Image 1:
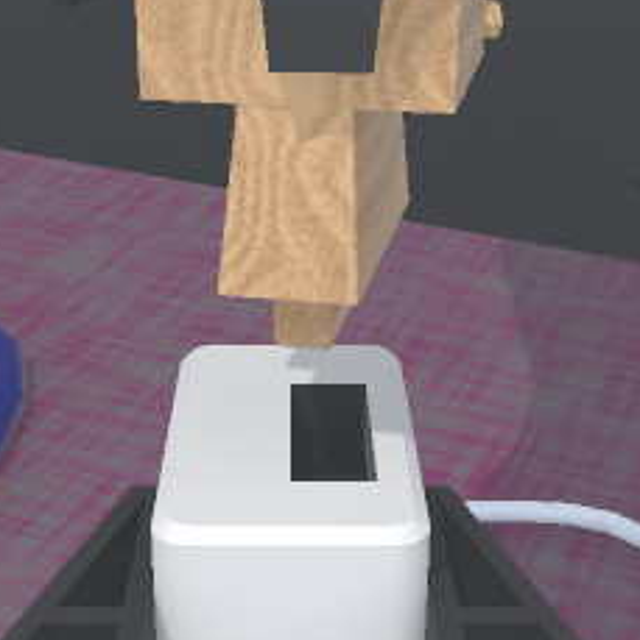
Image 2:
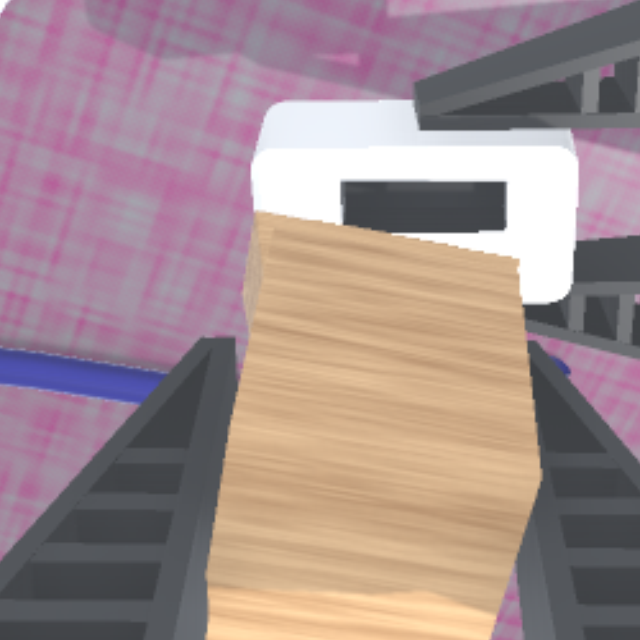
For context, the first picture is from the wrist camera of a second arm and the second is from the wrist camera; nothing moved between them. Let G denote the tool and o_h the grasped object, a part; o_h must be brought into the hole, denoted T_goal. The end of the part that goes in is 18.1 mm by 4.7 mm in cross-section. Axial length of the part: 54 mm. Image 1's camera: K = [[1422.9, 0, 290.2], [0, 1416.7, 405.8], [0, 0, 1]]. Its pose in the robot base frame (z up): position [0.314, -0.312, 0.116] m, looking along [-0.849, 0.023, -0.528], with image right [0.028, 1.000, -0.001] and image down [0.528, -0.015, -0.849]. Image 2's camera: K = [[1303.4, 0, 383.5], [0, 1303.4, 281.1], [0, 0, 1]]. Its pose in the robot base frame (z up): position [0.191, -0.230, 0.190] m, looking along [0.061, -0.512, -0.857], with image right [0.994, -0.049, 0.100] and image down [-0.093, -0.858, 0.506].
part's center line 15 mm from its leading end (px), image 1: [323, 150]
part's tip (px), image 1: [321, 313]
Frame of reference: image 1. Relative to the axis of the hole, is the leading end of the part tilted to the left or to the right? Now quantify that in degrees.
0°
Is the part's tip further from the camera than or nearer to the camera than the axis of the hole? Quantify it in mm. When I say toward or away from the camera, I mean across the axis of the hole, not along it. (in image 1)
5 mm further
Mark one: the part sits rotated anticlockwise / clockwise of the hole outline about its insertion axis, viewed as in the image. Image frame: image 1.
clockwise
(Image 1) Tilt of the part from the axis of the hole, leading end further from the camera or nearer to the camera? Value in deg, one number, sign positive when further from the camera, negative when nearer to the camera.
0
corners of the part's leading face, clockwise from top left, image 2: [313, 219], [456, 245], [448, 277], [307, 251]
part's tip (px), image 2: [381, 248]
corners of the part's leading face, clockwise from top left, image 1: [315, 281], [361, 284], [328, 350], [277, 346]
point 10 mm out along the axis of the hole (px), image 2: [423, 245]
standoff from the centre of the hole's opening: 9 mm
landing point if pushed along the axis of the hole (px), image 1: [320, 406]
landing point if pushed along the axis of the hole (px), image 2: [384, 212]
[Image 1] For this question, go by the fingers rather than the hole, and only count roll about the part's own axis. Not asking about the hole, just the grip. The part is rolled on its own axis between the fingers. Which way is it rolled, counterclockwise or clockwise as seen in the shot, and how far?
Clockwise, 10°
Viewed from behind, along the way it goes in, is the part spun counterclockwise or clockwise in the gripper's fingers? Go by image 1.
clockwise
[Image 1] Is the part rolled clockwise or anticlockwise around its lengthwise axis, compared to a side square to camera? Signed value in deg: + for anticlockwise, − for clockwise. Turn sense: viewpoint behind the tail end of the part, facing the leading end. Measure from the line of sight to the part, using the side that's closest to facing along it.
-11
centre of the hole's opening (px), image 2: [423, 206]
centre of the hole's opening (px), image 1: [330, 428]
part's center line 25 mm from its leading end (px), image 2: [373, 367]
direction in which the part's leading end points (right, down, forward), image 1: [0.00, 0.91, 0.41]
